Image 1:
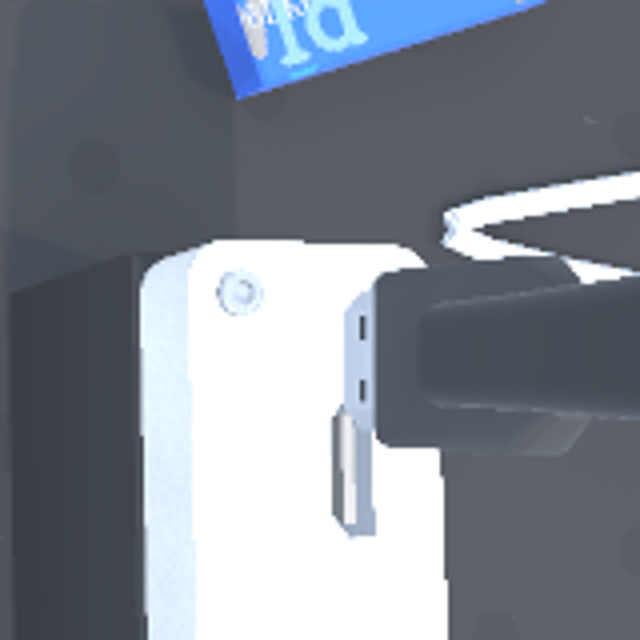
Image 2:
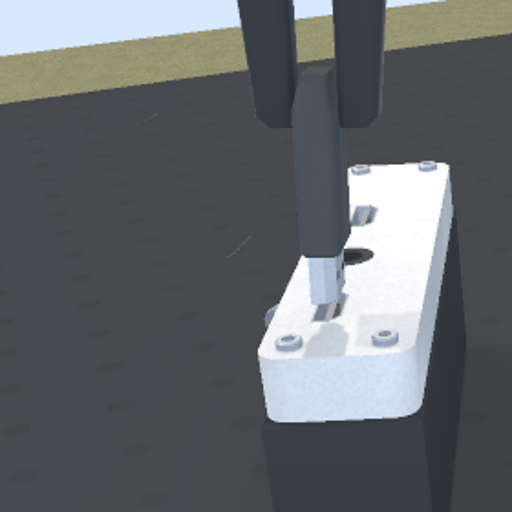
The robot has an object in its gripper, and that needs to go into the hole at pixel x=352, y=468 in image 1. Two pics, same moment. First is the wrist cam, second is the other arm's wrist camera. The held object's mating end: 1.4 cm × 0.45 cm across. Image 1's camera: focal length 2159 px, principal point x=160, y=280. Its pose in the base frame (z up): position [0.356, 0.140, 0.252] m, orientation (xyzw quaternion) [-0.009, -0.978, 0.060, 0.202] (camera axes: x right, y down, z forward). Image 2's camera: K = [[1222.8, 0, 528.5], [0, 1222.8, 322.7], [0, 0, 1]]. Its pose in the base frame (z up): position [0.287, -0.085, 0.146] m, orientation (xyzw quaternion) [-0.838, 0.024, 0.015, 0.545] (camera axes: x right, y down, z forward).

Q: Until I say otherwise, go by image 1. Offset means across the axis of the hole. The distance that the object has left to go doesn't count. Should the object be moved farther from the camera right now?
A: Yes
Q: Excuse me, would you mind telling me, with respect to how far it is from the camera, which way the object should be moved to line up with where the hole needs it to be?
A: Farther from the camera
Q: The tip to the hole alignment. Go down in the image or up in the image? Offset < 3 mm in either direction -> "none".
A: down
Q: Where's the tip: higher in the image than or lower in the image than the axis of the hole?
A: higher
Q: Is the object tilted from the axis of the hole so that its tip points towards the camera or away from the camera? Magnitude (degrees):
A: away, 3°
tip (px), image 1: x=364, y=360
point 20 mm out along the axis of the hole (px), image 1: x=452, y=459
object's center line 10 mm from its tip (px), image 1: x=409, y=358
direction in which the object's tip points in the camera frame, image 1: [-0.35, 0.05, 0.94]
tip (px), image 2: x=329, y=292
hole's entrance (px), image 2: x=331, y=305
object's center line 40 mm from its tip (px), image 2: x=316, y=72
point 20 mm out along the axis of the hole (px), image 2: x=318, y=207
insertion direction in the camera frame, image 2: [0.05, 0.91, 0.41]
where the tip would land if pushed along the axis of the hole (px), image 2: x=333, y=327
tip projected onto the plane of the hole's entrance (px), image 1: x=331, y=366
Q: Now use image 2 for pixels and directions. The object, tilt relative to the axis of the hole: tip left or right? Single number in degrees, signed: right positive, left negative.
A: -4
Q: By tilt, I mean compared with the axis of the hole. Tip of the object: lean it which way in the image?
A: Right
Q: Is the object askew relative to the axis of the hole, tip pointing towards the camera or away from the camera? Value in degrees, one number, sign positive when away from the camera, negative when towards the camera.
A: -4
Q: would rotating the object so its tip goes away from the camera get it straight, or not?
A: yes
